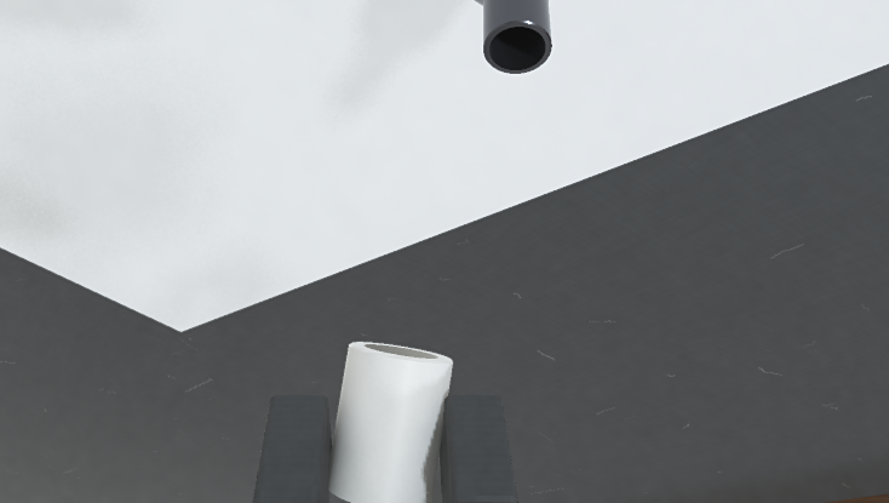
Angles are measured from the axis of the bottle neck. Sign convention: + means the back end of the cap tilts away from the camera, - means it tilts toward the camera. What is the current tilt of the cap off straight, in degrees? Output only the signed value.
+29

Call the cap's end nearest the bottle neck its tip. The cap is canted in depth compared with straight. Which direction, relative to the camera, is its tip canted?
Toward the camera

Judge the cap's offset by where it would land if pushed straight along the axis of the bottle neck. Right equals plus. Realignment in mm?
16.4 mm

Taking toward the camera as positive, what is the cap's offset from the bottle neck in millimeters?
-25.5 mm

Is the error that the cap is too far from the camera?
Yes

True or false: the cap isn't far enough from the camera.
False

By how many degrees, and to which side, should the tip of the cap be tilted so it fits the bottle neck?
7° to the left
